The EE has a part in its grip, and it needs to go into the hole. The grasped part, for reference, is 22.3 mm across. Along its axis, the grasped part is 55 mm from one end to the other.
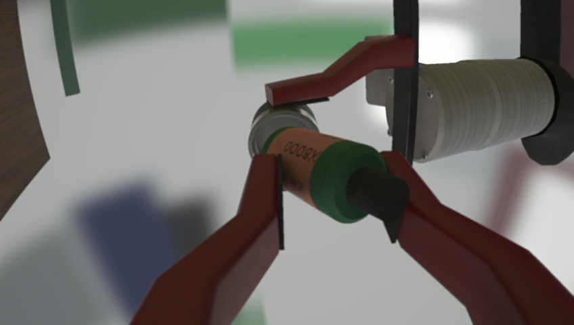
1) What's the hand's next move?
Swing the part's tail end 27 degrees left and 12 degrees to the far side, pivoting on its leading end. Shift the part 7.2 mm to the far side. Then slide it straight in.
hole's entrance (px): [285, 146]
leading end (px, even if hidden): [286, 155]
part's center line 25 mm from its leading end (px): [323, 170]
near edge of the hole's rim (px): [283, 117]
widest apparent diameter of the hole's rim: 60 px
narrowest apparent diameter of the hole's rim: 55 px
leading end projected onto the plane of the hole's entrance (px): [284, 131]
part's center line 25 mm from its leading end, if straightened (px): [287, 190]
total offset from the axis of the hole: 7.2 mm
